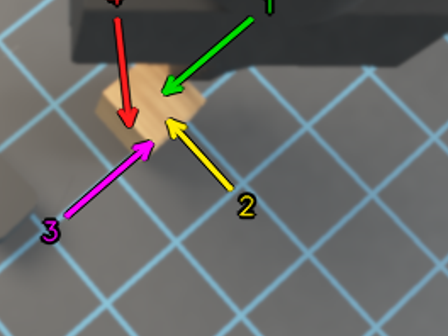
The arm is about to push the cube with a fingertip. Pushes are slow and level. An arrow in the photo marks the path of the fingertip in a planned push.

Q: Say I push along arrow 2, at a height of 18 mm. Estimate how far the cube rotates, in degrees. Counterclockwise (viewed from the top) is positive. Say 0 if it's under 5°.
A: 0
